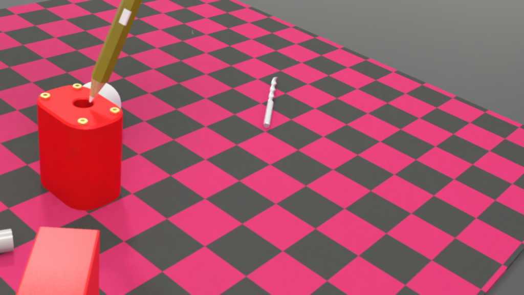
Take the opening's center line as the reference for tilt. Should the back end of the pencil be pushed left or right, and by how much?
Left, 19°

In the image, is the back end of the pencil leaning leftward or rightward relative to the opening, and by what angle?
Rightward, 19°

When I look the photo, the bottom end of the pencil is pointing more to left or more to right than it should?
left

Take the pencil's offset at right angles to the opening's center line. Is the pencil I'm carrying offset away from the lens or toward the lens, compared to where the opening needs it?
It's offset toward the lens.

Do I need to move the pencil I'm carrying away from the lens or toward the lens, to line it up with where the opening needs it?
I need to move it away from the lens.

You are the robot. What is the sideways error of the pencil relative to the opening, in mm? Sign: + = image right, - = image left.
+2.8 mm
